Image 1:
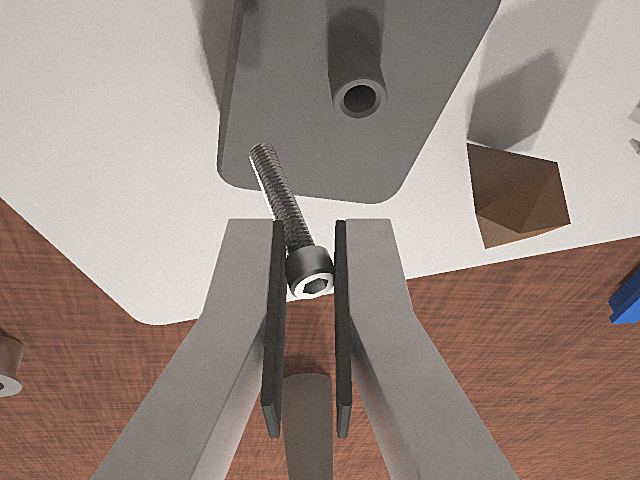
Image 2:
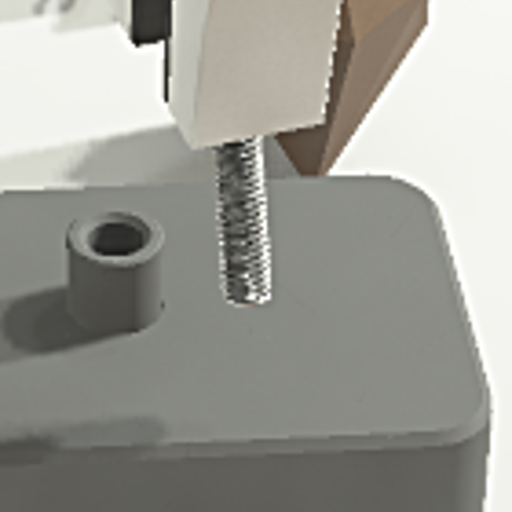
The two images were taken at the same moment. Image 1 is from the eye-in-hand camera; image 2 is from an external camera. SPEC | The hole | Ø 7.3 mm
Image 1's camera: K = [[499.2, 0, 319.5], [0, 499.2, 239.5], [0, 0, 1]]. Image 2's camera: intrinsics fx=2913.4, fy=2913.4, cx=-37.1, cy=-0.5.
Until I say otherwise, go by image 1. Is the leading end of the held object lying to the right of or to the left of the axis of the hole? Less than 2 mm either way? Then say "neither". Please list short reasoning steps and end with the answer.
Tip at (261, 152), hole at (360, 101)
Gap along the axis ≈ 4.8 mm
Pushed straight in, it lands at (261, 138)
Its miss has a component of 102.2 px to the left
Scale that way ≈ 4.43 px/mm
Offset = 102.2 / 4.43 = 23.1 mm
Answer: left

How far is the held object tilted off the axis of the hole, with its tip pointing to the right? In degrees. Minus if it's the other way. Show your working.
Tip at (261, 152)
30 mm back along its center line: (302, 254)
If it were straight, that would be at (262, 260)
The difference has a component of 39.8 px to the right
At about 5.25 px/mm, that's 39.8 / 5.25 = 7.6 mm
Its rear end leans asin(7.6 / 30) = 15° that way, so its tip points to the left
Answer: -15

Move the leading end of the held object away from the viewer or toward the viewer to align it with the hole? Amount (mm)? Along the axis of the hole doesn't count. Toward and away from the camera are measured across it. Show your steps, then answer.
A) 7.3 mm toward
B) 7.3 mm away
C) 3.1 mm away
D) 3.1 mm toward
Image 1: tip at (261, 152), hole at (360, 101)
Image 2: tip at (247, 296), hole at (115, 234)
Let g be the gap along the axis, d the offset away from image 1's camera, and s the offset to the right in image 1
s ≈ -23.1 mm
In image 1 it looks 5.6 mm out along the axis: 0.61 g + 0.78 d + 0.13 s = 5.6
In image 2 it looks 15.7 mm across the axis (right is positive): 0.92 d - 0.39 s = 15.7
Solving: g = 4.8 mm, d = 7.3 mm
Answer: A

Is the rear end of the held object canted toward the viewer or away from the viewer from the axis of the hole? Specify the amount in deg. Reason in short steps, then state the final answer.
If it were straight, the held object would be seen about 42° from end-on
It's seen about 44° from end-on
Its rear end leans 44 - 42 = 2° away from the viewer, so its tip points toward the viewer
Answer: 2 degrees away

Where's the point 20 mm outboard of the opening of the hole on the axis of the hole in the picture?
(373, 164)

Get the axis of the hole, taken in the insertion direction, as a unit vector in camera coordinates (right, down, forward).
[-0.08, -0.79, 0.61]

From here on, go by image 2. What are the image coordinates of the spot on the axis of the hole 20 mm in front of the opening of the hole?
(114, 103)

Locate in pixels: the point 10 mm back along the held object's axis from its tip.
(242, 218)

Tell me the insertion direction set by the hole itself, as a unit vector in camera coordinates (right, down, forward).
[0.03, 0.84, 0.54]

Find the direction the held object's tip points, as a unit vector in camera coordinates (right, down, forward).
[0.09, 0.95, 0.31]

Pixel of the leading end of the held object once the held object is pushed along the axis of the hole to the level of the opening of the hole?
(246, 327)
